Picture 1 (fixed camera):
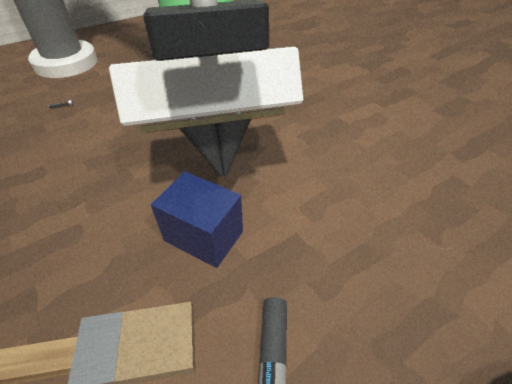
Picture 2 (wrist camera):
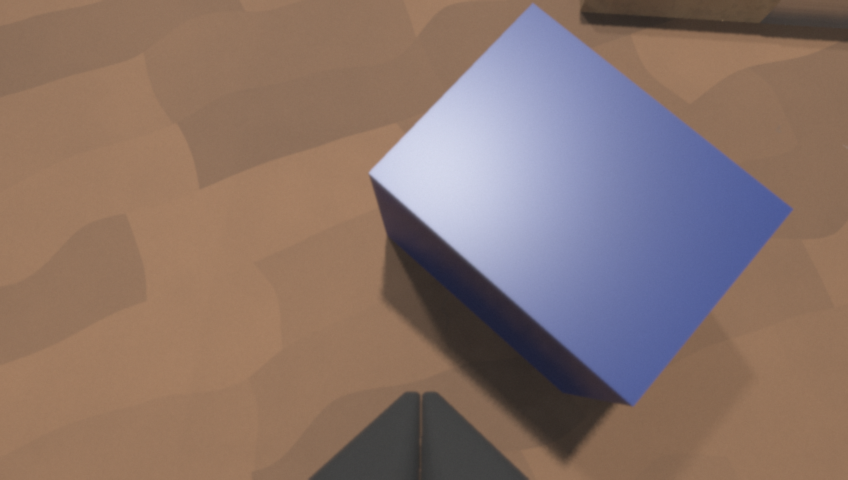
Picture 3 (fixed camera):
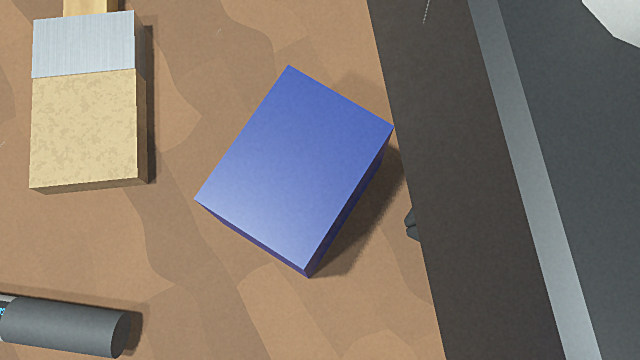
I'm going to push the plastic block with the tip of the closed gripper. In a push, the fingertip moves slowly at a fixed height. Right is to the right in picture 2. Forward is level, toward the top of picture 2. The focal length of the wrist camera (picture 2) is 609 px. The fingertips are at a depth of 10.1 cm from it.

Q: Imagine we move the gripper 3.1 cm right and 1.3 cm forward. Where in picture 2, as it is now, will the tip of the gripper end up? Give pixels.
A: (600, 330)

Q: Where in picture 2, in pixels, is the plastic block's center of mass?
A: (549, 224)

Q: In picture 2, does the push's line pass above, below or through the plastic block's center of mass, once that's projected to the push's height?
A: Below it

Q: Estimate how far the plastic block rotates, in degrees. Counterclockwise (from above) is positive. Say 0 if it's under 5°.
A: 20
